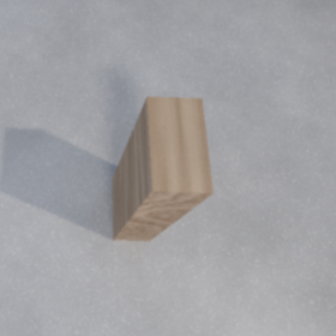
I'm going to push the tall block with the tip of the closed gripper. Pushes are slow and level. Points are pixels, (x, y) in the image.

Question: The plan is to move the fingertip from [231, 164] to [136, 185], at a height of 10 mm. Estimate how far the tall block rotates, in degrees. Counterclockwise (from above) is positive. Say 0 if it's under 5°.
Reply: 31
